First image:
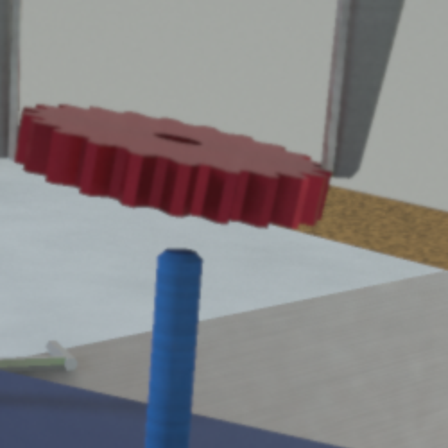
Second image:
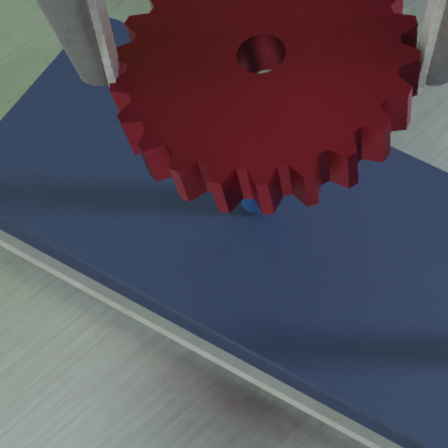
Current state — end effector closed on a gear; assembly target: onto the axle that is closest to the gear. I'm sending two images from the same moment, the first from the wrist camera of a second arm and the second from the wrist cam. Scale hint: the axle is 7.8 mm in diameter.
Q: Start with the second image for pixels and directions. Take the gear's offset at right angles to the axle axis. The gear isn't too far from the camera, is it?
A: No, it isn't.

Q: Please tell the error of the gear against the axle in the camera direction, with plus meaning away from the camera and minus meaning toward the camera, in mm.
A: -9.1 mm

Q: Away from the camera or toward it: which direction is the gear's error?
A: Toward the camera.

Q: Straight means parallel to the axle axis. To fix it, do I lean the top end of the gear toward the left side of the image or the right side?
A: Right side

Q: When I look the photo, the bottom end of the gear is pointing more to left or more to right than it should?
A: right

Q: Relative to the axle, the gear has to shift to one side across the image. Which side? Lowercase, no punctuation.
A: left
